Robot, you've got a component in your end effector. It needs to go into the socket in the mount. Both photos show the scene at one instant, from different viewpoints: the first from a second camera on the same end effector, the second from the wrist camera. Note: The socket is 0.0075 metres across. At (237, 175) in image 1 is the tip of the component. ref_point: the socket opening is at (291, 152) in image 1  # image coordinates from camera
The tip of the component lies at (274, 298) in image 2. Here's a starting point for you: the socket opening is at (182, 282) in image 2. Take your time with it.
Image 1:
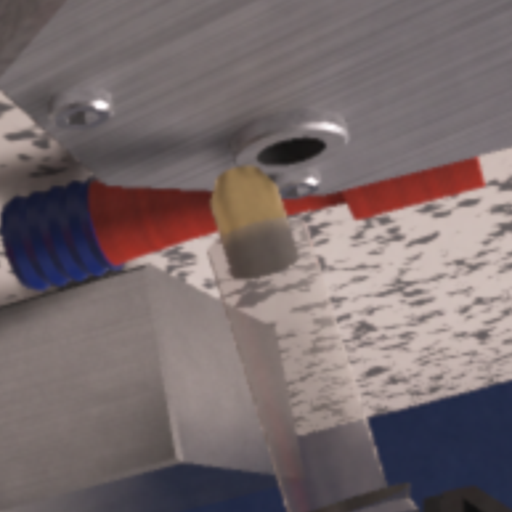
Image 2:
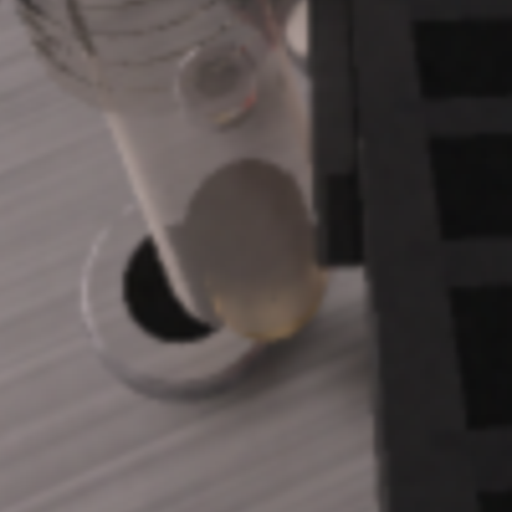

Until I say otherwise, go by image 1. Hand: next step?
Tilt the component's tail end 6° left, pivoting on its tip. Move the component 0.60 cm right and 0.12 cm away from the camera. Then slide it straight in.
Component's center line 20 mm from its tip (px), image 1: (293, 356)
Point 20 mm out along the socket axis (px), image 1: (330, 333)
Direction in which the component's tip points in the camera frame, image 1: [-0.32, -0.90, 0.29]
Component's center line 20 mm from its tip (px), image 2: (215, 134)
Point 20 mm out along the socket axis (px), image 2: (150, 118)
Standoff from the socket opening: 0.19 cm
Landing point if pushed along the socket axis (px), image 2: (276, 311)
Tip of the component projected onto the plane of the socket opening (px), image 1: (234, 159)
